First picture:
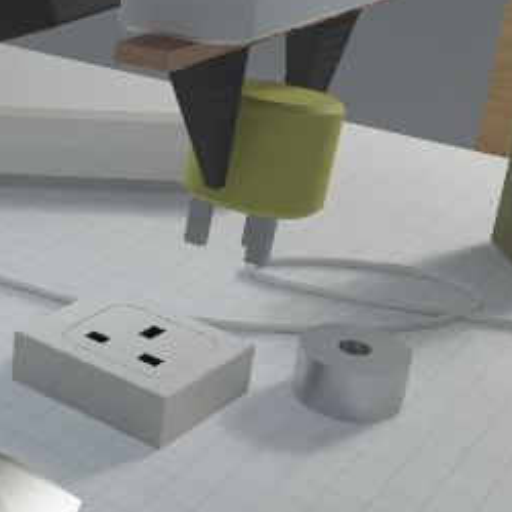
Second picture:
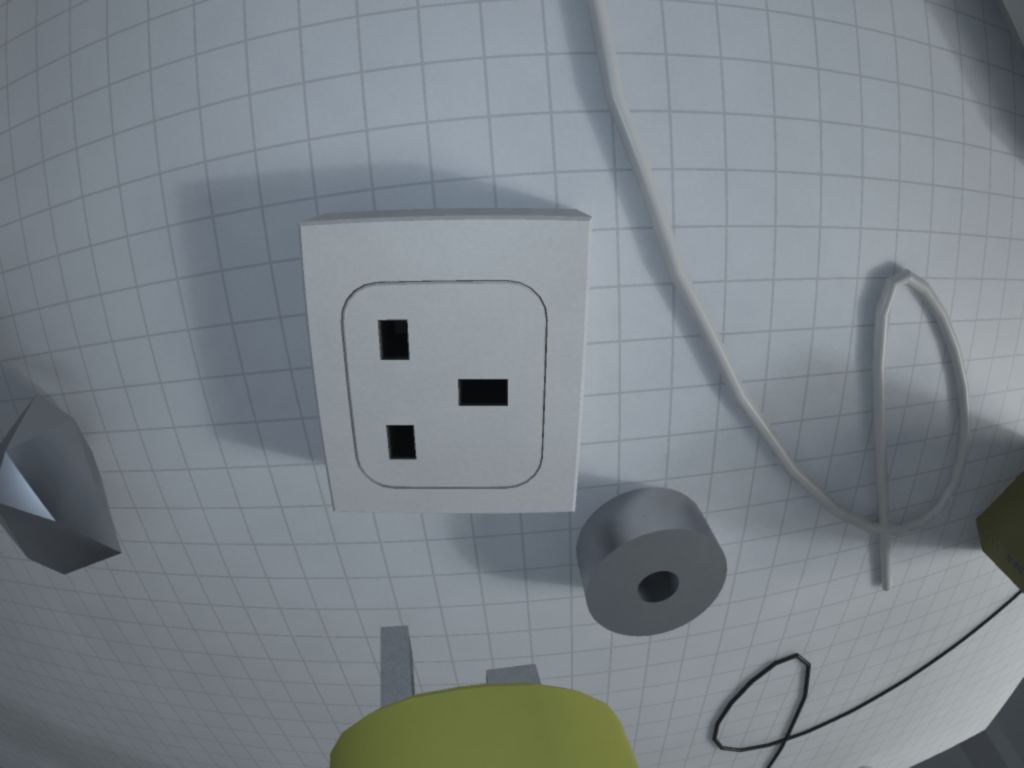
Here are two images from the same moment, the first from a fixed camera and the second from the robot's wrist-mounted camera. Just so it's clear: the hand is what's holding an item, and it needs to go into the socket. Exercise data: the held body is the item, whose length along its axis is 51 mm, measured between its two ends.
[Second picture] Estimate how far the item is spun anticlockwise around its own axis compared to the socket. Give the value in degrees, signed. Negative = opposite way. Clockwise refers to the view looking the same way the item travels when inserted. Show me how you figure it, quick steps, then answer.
Across its tip, its midline runs from (392, 683) to (534, 669)
Matched to the socket, that would run from (392, 683) to (534, 669)
So it's rolled about 0°
Final answer: 0
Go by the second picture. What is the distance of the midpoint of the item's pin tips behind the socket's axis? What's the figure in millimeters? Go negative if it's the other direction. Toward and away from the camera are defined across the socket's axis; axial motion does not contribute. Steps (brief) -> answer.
The second picture: tip at (464, 677), socket at (445, 392)
The first picture: tip at (240, 249), socket at (139, 339)
Let g be the gap along the axis, d the offset away from the second picture's camera, and s the offset to the right in the second picture
s ≈ 7.6 mm
In the second picture it looks 44.6 mm out along the axis: 0.4 g + 0.91 d - 0.08 s = 44.6
In the first picture it looks 32.3 mm out along the axis: 0.89 g - 0.29 d + 0.36 s = 32.3
Solving: g = 43.2 mm, d = 30.7 mm
Final answer: 30.7
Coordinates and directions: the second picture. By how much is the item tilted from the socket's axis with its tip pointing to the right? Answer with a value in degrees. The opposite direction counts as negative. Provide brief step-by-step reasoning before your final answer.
Tip at (464, 677)
10 mm back along its center line: (471, 727)
If it were straight, that would be at (462, 728)
The difference has a component of 9.2 px to the right
At about 6.77 px/mm, that's 9.2 / 6.77 = 1.4 mm
Its back end leans asin(1.4 / 10) = 8° that way, so its tip points to the left
Final answer: -8
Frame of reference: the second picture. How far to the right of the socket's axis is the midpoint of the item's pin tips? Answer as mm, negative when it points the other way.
7.6
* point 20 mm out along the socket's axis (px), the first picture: (145, 287)
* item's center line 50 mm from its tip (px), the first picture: (272, 95)
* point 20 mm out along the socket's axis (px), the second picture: (436, 440)
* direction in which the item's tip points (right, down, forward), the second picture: [-0.18, -0.37, 0.91]
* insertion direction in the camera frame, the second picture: [-0.04, -0.38, 0.93]
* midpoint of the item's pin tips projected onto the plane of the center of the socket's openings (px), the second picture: (469, 521)
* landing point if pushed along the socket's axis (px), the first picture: (223, 367)
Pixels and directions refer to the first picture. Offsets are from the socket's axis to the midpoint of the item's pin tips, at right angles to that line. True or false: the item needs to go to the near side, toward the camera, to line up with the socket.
False
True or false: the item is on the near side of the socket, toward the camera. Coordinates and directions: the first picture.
True
